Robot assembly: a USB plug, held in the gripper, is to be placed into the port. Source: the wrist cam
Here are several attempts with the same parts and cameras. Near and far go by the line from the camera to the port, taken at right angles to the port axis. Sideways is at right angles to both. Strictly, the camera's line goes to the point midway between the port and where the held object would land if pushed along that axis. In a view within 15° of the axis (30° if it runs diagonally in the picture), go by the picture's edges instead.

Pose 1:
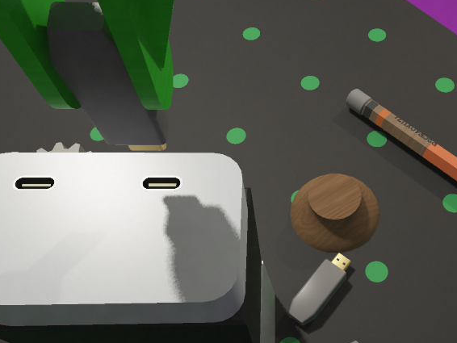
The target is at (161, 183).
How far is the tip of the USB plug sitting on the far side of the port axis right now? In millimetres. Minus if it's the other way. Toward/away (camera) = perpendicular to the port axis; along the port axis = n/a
+2.9
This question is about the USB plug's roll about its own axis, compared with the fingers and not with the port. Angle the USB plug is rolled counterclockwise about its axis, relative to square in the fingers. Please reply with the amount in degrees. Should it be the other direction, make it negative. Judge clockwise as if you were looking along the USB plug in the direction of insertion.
0
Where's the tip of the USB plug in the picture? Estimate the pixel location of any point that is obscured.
(148, 146)
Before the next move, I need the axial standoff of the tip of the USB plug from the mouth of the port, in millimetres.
11.0

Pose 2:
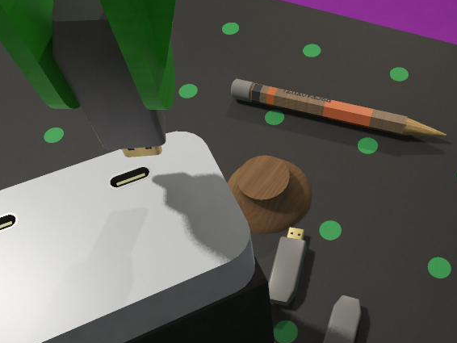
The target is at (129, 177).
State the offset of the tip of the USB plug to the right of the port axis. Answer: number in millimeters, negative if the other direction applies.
+5.0
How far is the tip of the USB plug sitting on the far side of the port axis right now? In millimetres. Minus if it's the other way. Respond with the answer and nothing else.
+0.1
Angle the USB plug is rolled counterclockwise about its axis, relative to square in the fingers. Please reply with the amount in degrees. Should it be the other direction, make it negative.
+7
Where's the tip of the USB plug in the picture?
(143, 152)
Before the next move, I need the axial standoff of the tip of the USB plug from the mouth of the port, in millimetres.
6.2

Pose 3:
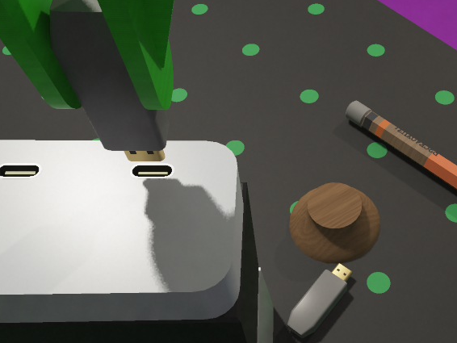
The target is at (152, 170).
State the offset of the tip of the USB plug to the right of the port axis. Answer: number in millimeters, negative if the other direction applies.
0.0
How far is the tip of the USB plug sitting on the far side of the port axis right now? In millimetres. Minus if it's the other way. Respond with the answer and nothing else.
0.0
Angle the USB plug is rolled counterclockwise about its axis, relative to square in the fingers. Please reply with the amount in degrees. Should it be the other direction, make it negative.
0
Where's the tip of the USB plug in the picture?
(146, 157)
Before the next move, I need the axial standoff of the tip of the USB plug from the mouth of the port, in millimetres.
4.9

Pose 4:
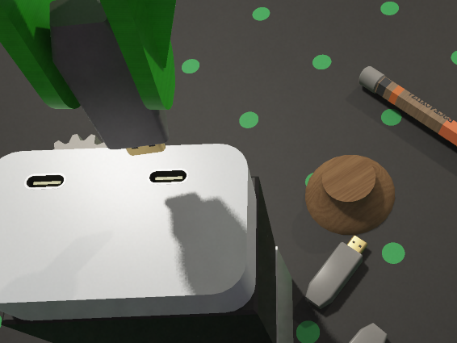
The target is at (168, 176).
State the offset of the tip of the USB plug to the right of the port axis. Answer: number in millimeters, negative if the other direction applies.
-1.0
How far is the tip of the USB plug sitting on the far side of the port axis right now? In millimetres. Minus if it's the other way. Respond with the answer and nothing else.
+1.5
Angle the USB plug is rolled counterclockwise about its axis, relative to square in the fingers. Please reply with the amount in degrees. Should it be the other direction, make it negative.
+10
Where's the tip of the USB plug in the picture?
(147, 149)
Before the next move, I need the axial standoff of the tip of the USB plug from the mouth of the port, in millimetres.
10.7

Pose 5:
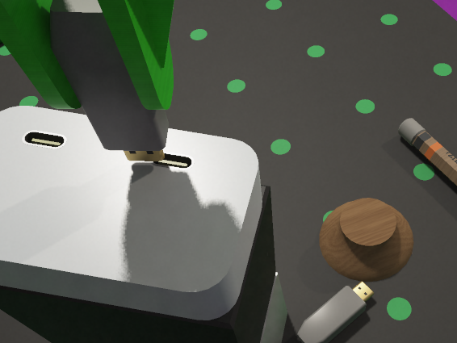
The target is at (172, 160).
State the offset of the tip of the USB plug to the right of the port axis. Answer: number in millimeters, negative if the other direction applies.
-5.0
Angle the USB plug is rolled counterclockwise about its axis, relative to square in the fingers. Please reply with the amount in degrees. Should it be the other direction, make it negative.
0
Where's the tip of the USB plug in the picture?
(146, 157)
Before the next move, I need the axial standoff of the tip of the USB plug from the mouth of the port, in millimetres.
1.6

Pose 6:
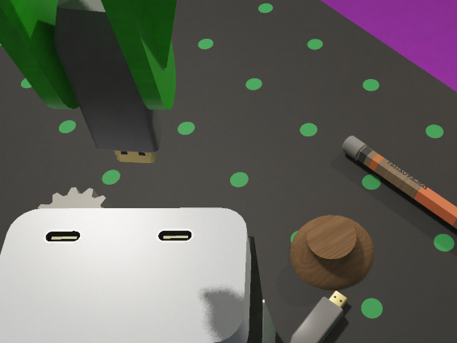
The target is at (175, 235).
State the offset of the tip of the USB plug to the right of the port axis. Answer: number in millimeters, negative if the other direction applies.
-0.9
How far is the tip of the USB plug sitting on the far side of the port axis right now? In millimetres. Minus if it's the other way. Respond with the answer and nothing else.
+3.6
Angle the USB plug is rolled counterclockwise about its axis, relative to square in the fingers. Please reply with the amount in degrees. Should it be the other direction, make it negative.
0
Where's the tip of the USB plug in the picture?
(136, 158)
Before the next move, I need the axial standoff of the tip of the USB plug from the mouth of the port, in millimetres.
29.8

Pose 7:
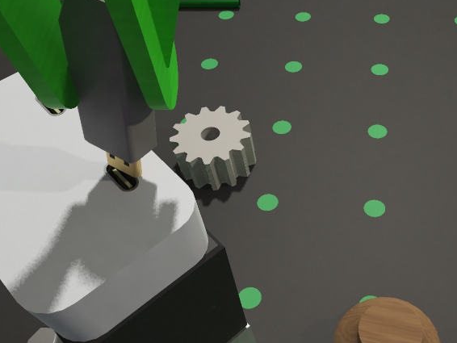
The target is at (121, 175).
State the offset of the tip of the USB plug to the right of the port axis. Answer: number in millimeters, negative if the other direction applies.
+1.4
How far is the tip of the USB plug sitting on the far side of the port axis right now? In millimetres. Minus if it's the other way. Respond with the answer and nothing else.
+0.5
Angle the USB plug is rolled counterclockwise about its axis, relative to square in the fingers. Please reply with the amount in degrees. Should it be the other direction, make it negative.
-28
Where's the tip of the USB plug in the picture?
(125, 168)
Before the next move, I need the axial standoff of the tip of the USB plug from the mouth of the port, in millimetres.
1.1

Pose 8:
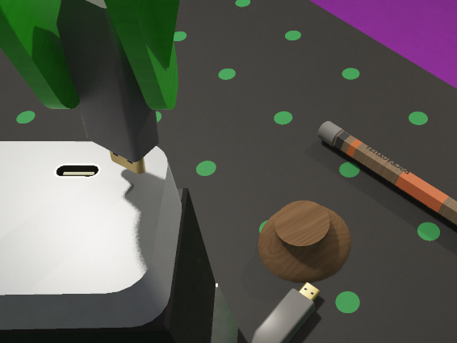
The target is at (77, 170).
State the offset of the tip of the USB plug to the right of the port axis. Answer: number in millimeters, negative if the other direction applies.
+10.1
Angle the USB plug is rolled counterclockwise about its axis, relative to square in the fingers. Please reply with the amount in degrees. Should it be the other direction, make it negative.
-28
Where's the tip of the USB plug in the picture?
(128, 164)
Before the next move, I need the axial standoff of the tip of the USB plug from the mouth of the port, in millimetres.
2.3
